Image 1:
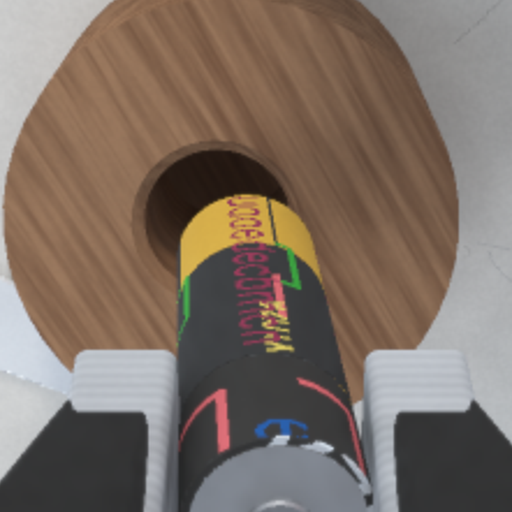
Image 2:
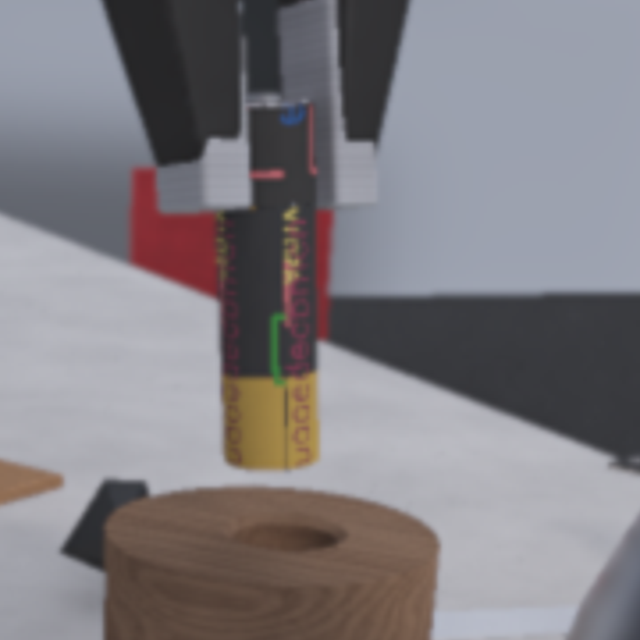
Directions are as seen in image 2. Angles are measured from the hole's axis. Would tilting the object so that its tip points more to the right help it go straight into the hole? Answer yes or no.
no
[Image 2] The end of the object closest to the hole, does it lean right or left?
It leans right.
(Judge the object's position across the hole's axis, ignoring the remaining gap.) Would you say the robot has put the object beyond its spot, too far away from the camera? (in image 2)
No
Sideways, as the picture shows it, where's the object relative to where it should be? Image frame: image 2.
Too far left
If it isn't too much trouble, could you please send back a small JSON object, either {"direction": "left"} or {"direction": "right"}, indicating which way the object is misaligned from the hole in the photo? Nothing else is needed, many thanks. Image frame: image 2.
{"direction": "left"}
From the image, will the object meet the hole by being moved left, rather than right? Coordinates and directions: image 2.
No
